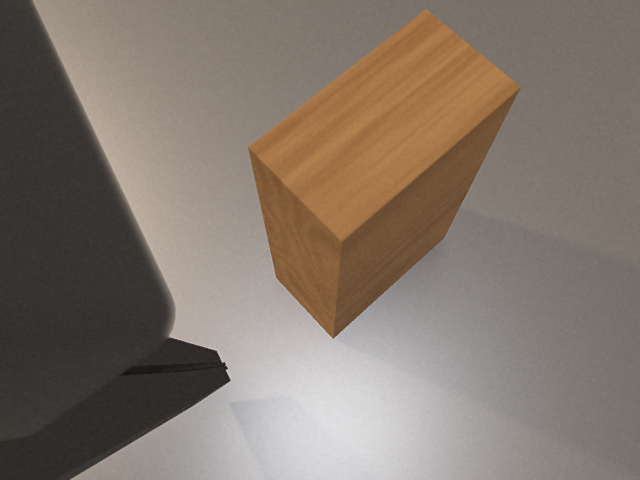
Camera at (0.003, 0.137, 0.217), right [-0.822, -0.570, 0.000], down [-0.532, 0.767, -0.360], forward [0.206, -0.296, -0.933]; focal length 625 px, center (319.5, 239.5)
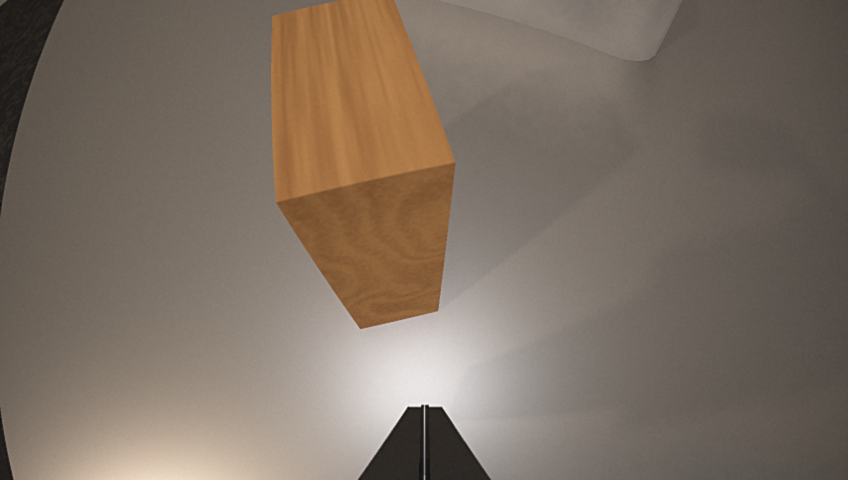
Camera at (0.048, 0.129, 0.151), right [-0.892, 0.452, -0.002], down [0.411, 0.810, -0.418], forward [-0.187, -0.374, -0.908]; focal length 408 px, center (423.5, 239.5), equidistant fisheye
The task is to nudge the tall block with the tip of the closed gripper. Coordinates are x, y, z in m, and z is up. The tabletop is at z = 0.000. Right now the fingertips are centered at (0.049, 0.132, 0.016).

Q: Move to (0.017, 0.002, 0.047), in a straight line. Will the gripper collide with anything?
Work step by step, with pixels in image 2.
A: Path of the gripper's tip: (424, 425) to (348, 55)
Height above the table: 0.016 m to 0.047 m
After 0.034 m, a finger hits the tall block at (383, 300).
Answer: Yes.
